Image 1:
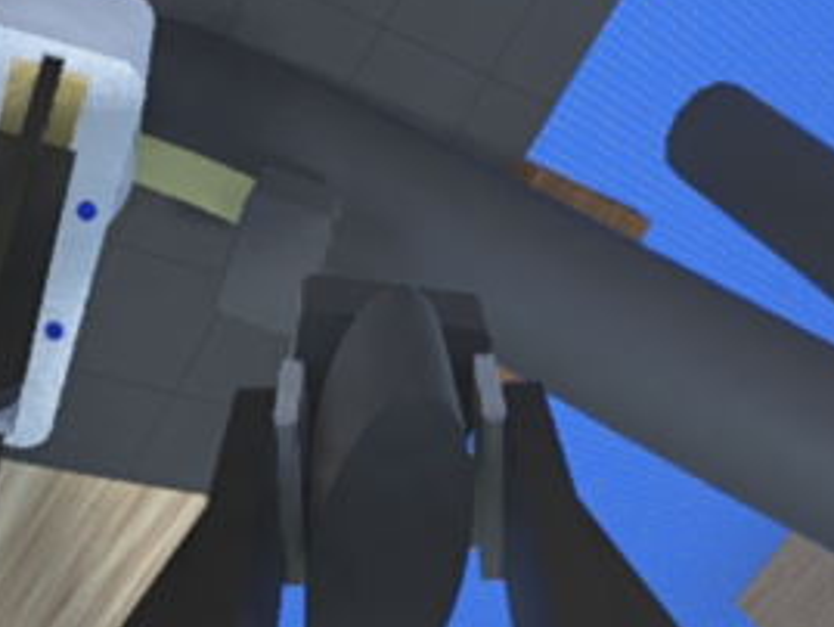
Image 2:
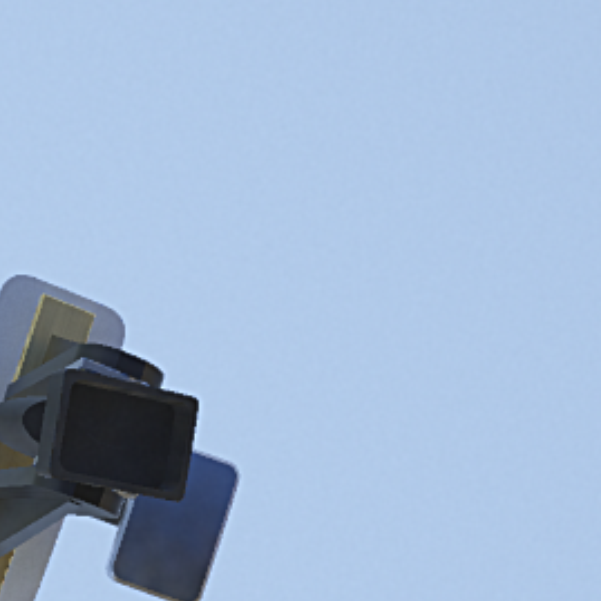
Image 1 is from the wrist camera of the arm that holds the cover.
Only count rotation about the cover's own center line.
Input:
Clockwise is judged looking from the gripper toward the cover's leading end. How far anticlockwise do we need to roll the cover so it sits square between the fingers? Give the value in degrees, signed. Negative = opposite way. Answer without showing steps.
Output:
11
